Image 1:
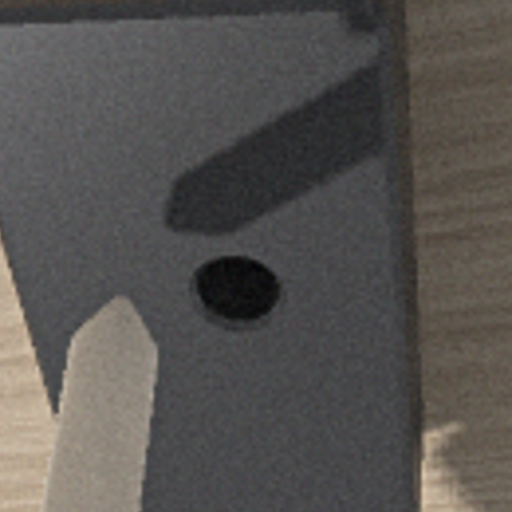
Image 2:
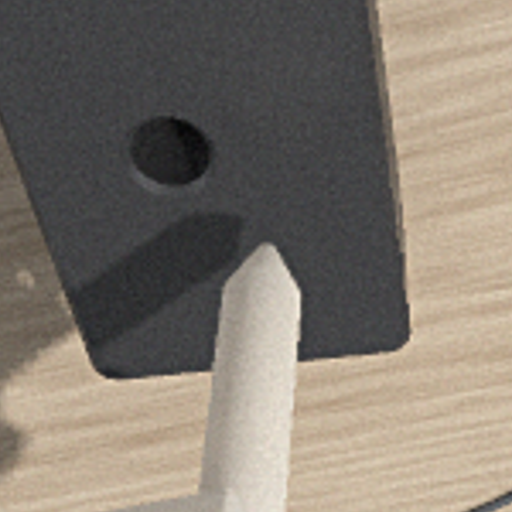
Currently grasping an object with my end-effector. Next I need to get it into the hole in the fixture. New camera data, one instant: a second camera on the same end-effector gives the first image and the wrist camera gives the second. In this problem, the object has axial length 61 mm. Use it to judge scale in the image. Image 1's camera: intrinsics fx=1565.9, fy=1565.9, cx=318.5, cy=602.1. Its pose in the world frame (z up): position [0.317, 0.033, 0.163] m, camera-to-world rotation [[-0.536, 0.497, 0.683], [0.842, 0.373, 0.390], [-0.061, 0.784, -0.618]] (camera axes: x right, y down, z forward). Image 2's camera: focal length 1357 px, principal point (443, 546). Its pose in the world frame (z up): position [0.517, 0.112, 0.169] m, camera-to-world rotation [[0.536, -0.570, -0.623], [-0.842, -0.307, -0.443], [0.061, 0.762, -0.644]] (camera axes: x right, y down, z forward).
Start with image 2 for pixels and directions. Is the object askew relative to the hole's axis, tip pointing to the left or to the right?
Right

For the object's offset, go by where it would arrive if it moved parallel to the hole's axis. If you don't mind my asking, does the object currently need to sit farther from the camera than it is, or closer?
closer

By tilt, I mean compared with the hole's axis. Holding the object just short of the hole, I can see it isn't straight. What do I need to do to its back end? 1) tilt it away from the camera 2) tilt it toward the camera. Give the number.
2

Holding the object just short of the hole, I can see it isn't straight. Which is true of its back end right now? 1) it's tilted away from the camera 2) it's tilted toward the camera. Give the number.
1
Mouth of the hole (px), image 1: (237, 294)
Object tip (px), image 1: (121, 305)
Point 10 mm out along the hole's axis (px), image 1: (229, 355)
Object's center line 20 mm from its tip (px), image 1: (102, 431)
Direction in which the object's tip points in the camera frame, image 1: [0.01, -0.74, 0.67]
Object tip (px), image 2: (266, 250)
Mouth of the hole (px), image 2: (169, 157)
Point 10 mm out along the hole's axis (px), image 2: (163, 207)
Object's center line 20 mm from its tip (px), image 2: (254, 373)
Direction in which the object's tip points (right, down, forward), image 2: [-0.01, -0.80, 0.59]
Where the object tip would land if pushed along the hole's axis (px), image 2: (268, 200)
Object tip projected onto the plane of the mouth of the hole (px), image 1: (134, 244)
